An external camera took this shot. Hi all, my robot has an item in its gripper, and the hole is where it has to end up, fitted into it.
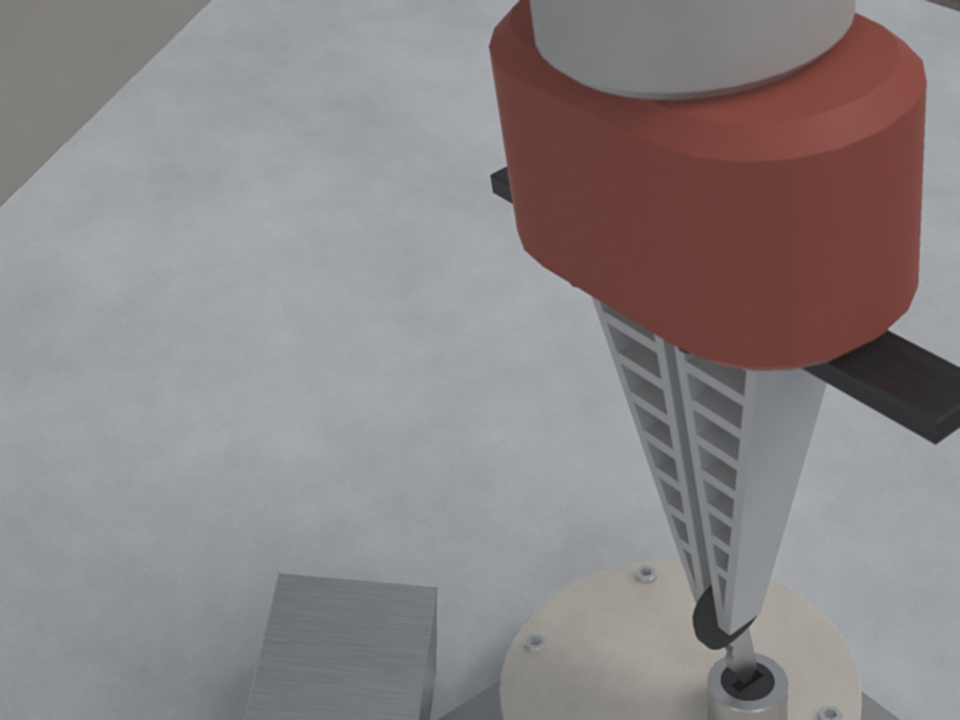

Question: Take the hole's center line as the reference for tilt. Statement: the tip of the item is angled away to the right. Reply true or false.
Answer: true
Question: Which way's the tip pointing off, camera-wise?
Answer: Away from the camera.
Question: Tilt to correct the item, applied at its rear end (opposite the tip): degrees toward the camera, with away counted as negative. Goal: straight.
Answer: -8°
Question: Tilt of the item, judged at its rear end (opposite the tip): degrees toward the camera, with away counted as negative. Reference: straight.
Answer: 8°
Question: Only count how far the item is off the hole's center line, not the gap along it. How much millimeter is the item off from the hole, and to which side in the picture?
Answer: 1.0 mm to the left
